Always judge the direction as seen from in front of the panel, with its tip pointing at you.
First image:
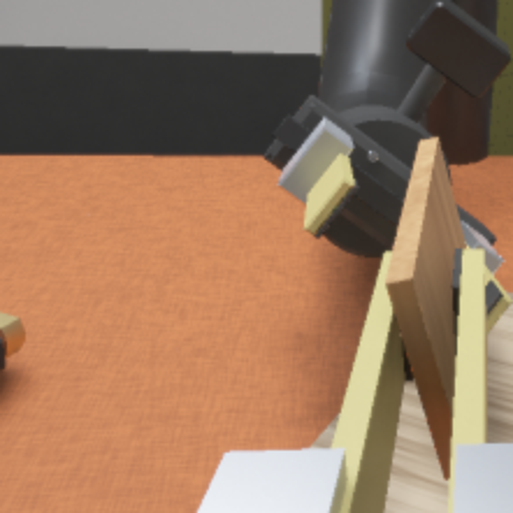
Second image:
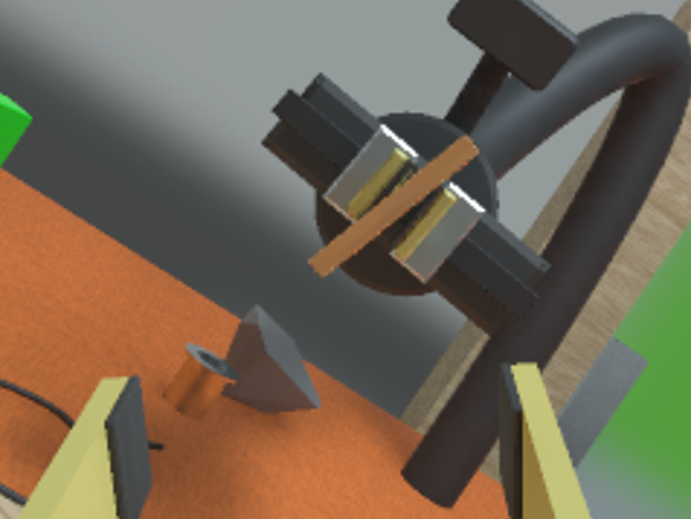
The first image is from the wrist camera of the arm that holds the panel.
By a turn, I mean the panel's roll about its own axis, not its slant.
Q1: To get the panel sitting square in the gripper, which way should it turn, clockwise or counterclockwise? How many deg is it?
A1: counterclockwise, 11°
